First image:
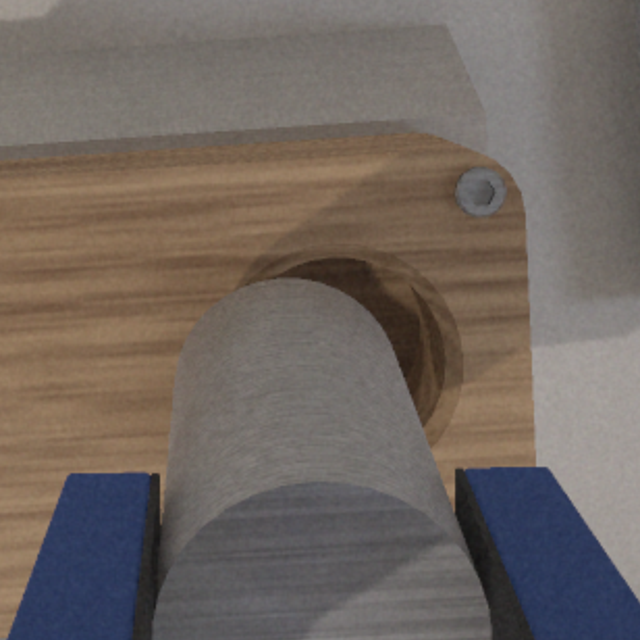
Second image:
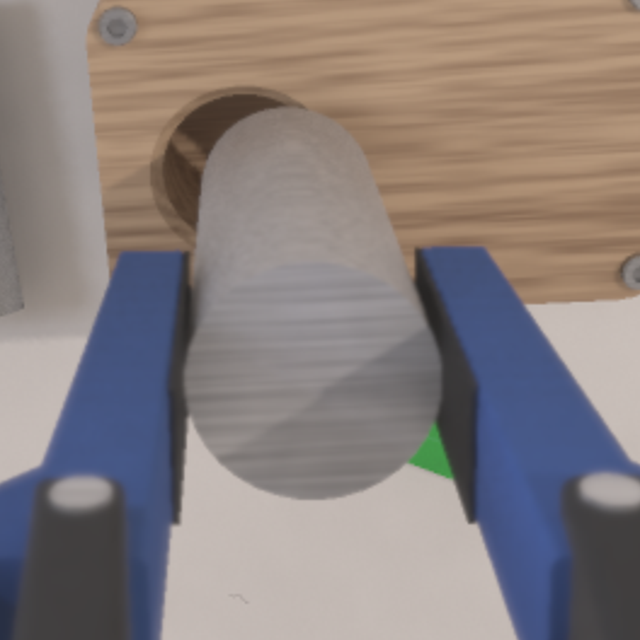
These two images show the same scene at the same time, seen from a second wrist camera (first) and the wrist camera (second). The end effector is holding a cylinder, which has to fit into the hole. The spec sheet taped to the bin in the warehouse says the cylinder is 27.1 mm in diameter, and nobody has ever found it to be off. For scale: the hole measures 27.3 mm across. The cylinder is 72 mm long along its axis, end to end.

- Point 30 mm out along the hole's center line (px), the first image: (356, 417)
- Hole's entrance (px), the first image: (337, 367)
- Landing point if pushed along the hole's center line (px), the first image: (284, 374)
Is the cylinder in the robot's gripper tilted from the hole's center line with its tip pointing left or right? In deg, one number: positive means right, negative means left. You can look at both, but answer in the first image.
-0.1
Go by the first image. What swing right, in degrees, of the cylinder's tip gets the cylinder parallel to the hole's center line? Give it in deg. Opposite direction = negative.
0.1
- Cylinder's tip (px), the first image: (286, 388)
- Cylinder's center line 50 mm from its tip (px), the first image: (307, 540)
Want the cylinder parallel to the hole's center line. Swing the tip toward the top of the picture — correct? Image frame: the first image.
No
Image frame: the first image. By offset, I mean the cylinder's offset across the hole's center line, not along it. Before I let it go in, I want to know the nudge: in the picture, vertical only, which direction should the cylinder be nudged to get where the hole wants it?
Up
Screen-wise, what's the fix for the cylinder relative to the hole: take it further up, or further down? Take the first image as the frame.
Take it further up on the screen.
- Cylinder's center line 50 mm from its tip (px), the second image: (302, 305)
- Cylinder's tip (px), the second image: (286, 189)
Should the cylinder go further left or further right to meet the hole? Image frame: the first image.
right
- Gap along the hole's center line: 8.7 mm
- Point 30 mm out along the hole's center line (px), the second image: (245, 250)
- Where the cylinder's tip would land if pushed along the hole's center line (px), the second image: (284, 170)
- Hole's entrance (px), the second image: (244, 175)
